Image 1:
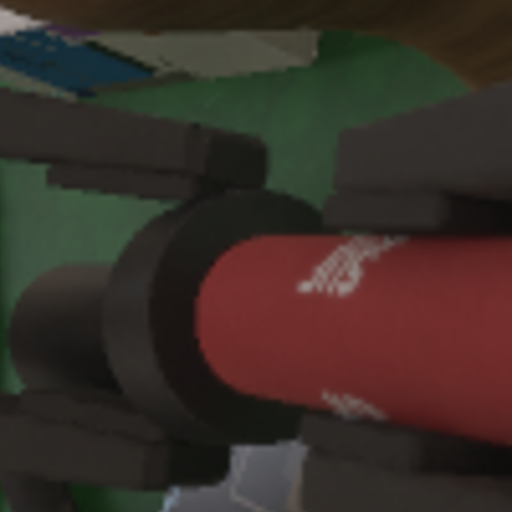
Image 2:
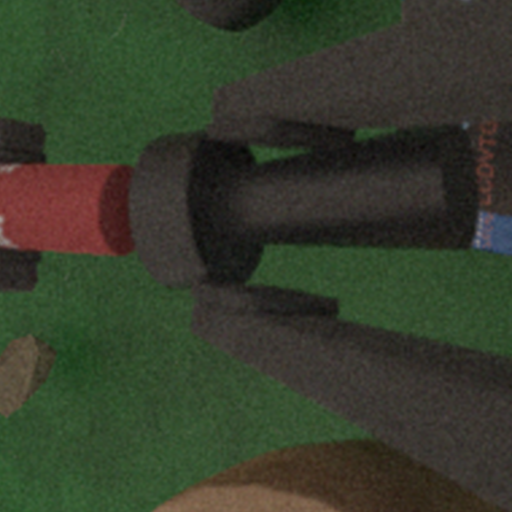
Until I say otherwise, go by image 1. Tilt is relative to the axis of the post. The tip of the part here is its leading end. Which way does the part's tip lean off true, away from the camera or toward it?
Away

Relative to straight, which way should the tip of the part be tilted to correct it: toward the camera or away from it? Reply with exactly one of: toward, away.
toward

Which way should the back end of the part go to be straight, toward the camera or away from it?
Away from the camera, by 2°.

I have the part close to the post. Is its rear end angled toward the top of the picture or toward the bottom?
Bottom

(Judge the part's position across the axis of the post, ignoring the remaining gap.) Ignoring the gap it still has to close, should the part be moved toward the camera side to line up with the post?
Yes

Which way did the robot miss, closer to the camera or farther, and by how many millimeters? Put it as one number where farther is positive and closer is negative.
+2 mm
